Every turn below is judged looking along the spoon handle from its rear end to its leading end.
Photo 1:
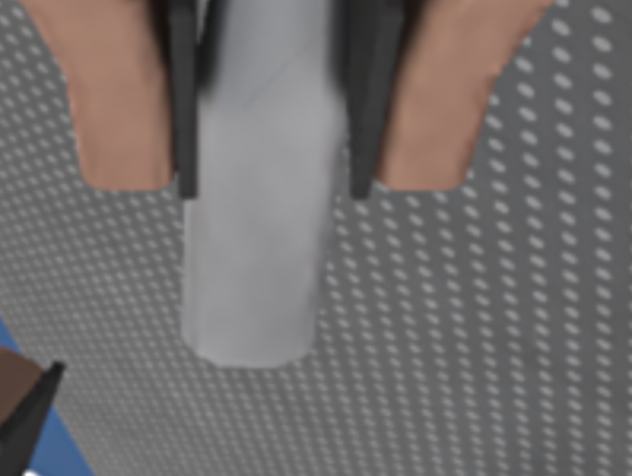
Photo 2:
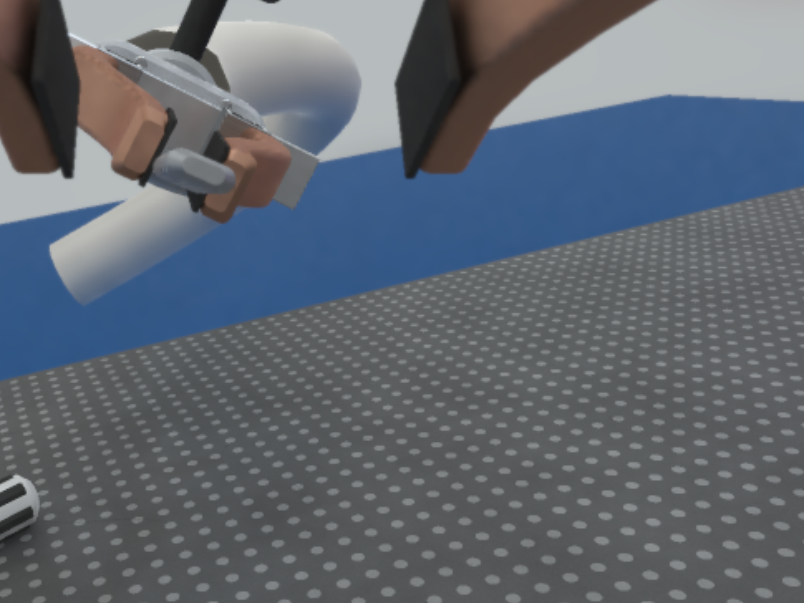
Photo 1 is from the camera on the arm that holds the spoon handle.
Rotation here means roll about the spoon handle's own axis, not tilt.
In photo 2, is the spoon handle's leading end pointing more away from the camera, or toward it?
Toward
